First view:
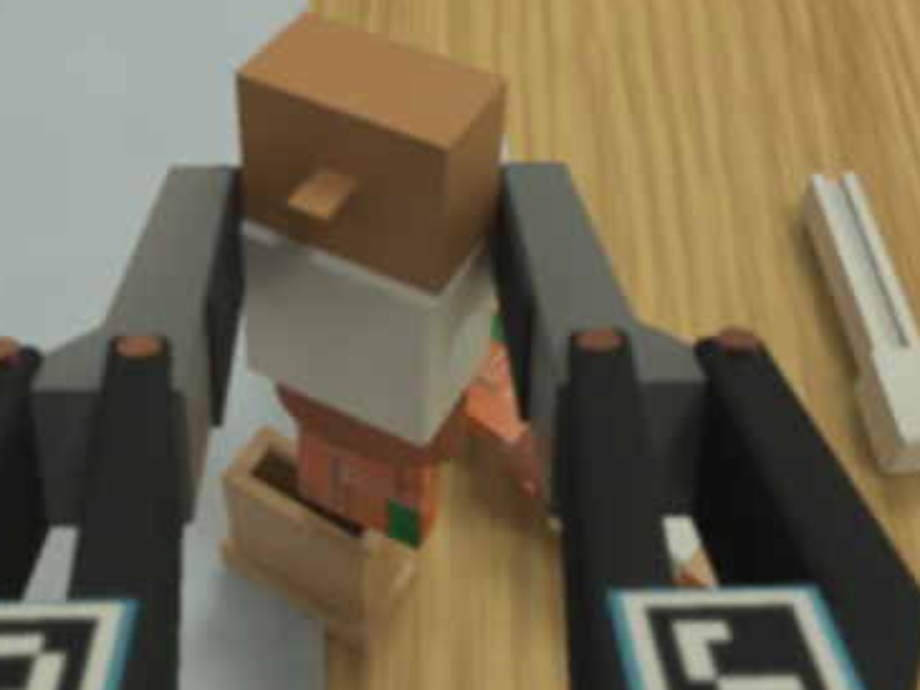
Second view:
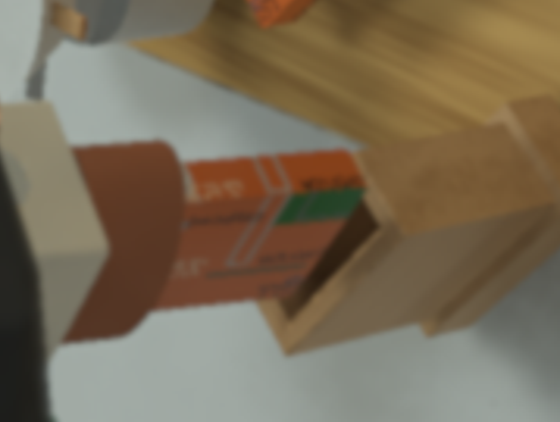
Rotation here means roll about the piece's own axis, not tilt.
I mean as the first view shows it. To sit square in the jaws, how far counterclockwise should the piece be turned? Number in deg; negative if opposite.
30

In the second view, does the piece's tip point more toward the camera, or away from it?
away

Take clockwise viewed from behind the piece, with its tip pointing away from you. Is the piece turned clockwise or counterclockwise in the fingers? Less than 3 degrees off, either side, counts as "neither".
clockwise

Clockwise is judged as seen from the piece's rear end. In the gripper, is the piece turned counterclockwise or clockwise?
clockwise
